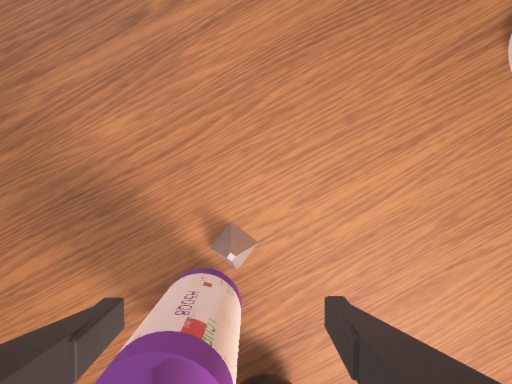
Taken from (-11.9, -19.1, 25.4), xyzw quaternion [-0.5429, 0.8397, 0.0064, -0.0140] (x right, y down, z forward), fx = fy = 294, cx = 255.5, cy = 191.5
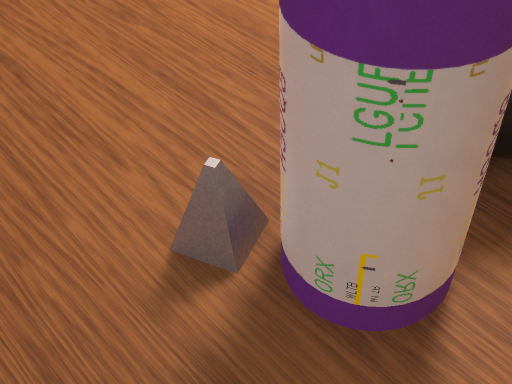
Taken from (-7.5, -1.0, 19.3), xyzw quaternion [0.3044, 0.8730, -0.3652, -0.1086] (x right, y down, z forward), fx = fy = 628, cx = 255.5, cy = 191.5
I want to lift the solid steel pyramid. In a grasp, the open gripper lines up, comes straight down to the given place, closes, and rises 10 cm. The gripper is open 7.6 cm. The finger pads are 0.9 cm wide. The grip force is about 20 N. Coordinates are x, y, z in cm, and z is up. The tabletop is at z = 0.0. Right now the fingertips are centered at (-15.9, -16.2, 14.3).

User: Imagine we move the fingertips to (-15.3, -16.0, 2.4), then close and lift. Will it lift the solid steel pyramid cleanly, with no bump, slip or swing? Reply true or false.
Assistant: false
